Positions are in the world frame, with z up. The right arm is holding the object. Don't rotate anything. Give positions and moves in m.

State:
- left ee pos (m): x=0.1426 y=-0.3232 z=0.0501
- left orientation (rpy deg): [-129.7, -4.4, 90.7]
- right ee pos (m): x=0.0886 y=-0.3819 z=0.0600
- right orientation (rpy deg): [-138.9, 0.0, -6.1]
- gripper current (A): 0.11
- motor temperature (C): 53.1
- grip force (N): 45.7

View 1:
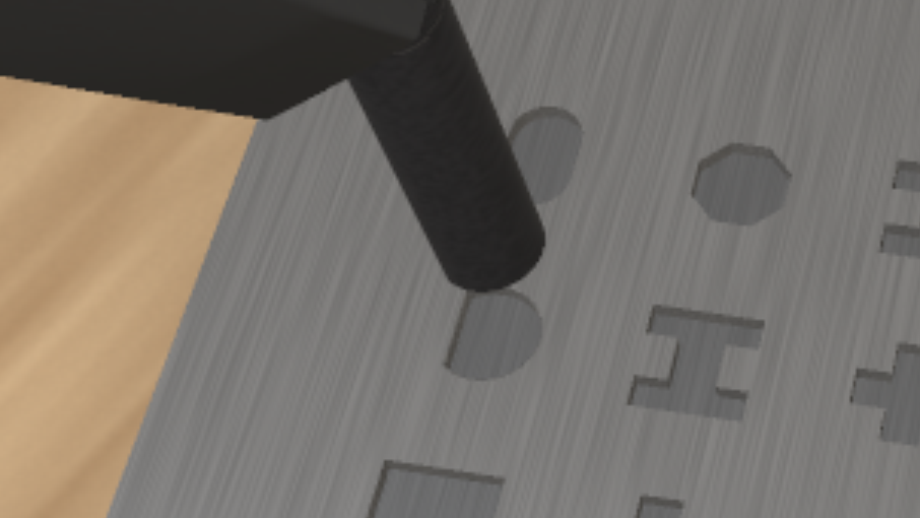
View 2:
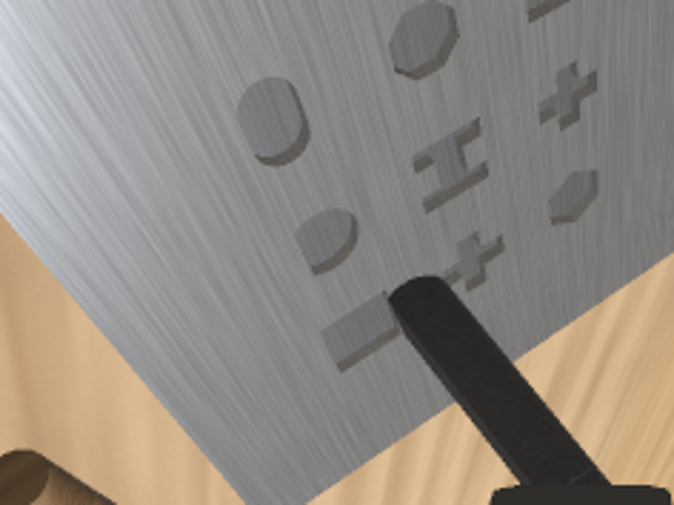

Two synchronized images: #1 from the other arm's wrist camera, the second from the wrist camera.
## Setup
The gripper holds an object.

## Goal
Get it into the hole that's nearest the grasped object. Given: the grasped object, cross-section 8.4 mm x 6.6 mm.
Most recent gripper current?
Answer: 0.11 A
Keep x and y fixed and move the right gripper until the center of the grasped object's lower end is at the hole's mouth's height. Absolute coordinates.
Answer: x=0.0886 y=-0.3819 z=0.0469
